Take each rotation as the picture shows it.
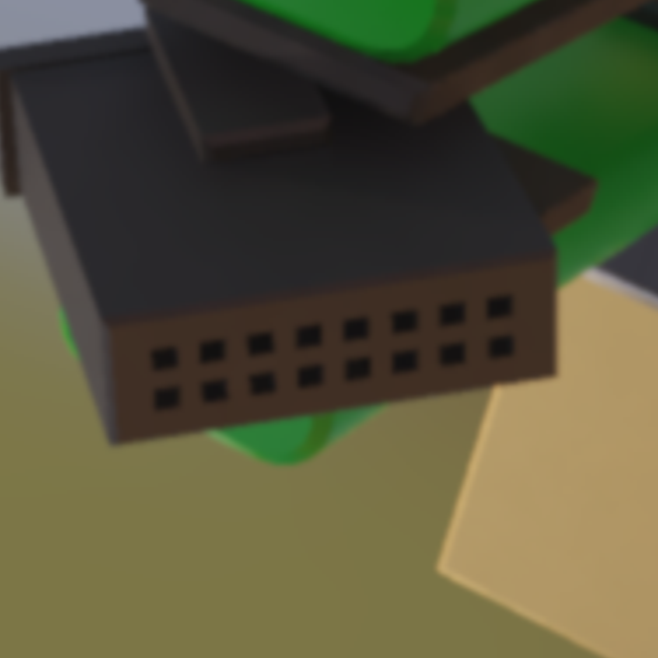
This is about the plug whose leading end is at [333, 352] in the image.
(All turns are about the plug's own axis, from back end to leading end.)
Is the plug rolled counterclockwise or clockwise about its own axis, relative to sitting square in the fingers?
counterclockwise
